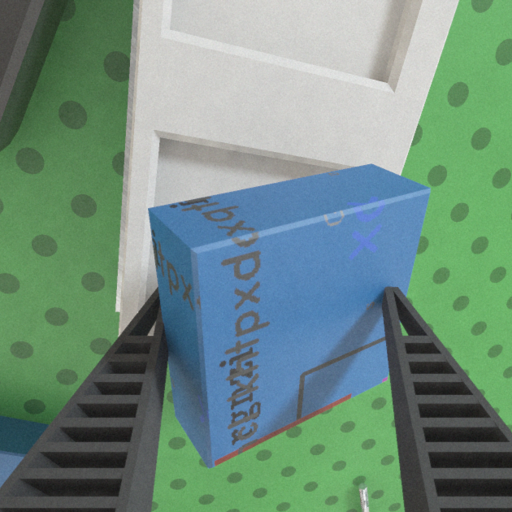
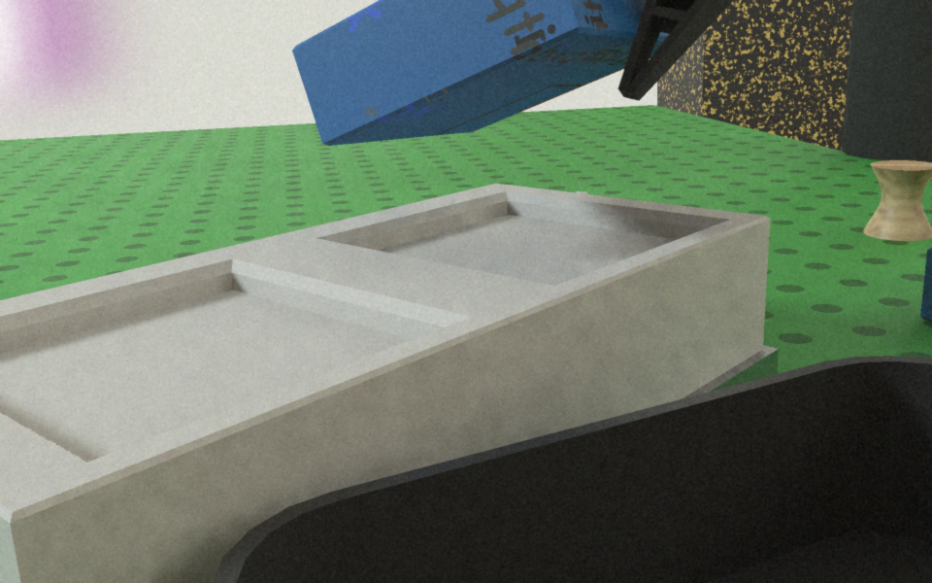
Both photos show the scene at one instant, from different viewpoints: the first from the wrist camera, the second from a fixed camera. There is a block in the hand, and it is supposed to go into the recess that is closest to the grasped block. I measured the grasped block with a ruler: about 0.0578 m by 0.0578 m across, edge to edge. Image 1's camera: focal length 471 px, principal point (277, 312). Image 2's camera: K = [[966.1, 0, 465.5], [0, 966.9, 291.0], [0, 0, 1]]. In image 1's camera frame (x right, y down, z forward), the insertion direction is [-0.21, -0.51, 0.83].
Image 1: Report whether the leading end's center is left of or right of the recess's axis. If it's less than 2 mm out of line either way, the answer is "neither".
neither
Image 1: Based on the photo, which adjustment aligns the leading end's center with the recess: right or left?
Left
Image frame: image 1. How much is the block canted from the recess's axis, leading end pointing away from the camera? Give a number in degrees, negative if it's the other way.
-12
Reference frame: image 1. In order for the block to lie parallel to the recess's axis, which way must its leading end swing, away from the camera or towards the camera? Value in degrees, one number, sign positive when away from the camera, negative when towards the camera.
12
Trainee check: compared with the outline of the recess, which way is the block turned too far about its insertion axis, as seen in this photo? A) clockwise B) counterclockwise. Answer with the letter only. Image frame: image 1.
B
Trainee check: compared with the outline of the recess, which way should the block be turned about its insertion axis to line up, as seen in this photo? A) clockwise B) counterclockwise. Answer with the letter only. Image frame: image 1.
A
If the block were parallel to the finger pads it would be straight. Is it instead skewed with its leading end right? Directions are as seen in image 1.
No
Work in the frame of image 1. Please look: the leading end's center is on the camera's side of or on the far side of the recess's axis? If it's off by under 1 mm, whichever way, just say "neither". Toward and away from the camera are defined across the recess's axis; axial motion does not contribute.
Camera's side
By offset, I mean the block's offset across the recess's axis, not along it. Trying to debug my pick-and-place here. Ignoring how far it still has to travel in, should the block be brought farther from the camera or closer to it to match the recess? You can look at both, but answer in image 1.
Farther
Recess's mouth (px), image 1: (249, 254)
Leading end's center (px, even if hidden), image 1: (269, 291)
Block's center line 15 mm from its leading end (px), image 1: (303, 321)
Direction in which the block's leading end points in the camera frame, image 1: [-0.55, -0.50, 0.67]
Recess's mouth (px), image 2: (525, 228)
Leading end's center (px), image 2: (515, 92)
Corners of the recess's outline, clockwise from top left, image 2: (329, 237), (506, 193), (717, 220), (552, 281)
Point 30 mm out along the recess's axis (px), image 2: (522, 86)
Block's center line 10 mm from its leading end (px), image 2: (500, 45)
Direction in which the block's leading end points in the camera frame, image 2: [0.31, 0.95, 0.02]
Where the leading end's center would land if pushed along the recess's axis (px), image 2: (517, 230)
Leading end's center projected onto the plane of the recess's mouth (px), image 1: (250, 247)
